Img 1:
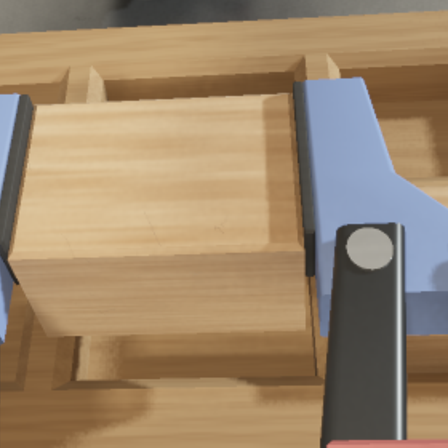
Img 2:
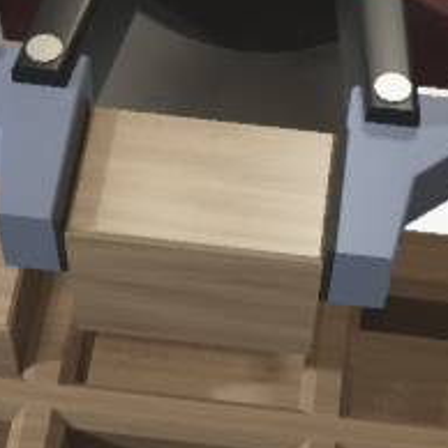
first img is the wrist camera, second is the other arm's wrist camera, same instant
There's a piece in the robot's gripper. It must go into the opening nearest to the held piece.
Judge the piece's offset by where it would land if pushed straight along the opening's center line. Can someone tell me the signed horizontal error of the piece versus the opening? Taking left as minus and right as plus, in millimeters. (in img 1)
-1.0 mm
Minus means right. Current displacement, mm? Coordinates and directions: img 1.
1.0 mm
